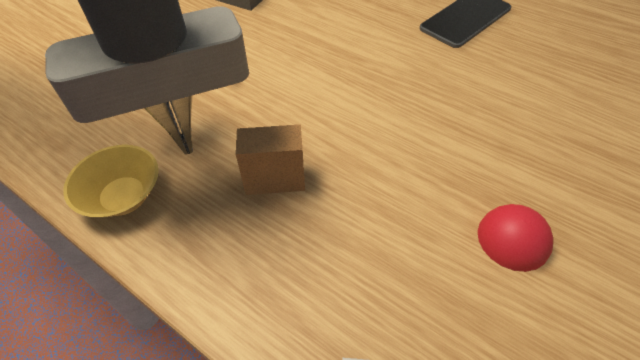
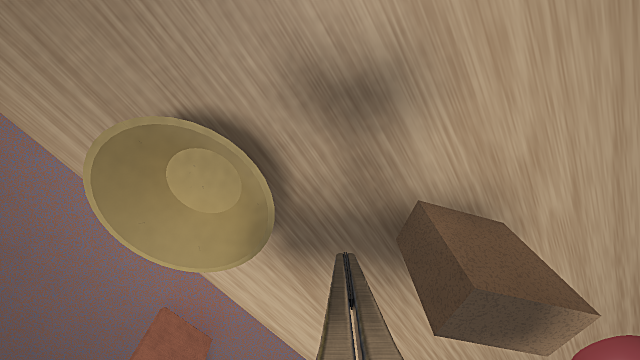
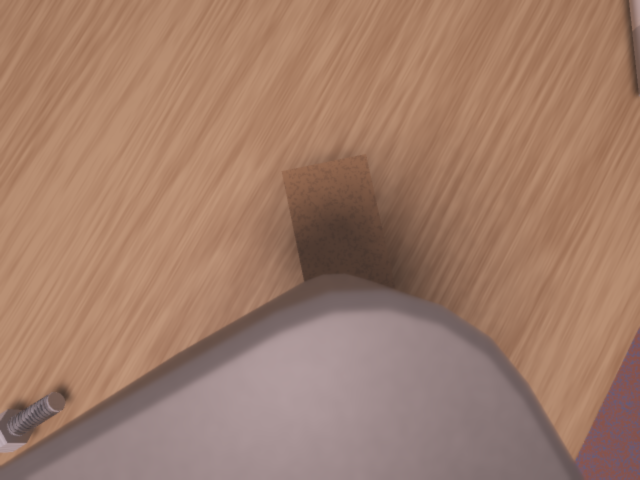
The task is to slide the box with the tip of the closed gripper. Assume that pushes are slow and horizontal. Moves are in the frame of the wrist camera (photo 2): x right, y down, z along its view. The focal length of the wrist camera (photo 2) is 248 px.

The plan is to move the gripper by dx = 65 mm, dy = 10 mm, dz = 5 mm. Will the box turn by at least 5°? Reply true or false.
true

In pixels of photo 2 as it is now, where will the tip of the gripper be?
(475, 273)

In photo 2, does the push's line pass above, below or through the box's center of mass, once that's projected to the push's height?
Above it
